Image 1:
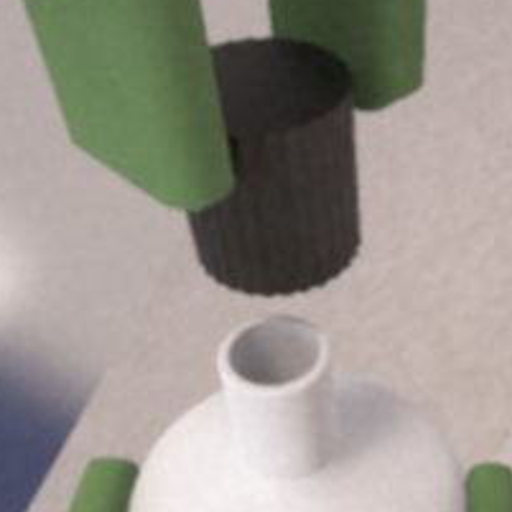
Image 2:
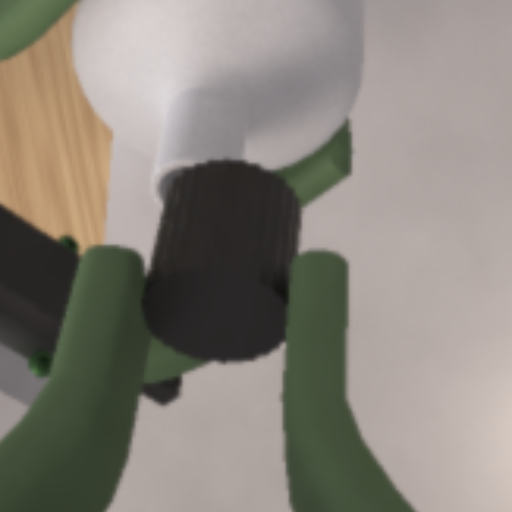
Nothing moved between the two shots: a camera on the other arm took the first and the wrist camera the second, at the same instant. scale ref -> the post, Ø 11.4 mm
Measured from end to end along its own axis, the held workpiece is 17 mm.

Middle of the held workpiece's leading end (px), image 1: (279, 241)
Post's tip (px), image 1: (274, 352)
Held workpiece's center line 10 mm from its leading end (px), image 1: (265, 152)
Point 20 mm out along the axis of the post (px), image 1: (244, 180)
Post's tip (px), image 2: (193, 192)
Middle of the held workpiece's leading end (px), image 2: (233, 209)
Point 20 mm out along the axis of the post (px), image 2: (171, 314)
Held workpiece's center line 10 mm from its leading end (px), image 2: (223, 272)
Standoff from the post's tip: 7.6 mm
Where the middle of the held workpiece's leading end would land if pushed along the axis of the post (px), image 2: (239, 166)
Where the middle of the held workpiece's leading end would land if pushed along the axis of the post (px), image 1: (287, 299)

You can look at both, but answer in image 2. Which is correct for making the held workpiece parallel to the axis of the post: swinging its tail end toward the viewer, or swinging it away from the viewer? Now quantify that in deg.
0.0 deg

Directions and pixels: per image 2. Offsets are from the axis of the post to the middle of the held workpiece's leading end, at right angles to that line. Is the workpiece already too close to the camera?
Yes

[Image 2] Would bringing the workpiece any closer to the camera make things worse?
Yes

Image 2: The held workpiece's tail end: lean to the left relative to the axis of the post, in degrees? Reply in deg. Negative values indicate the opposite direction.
0.7
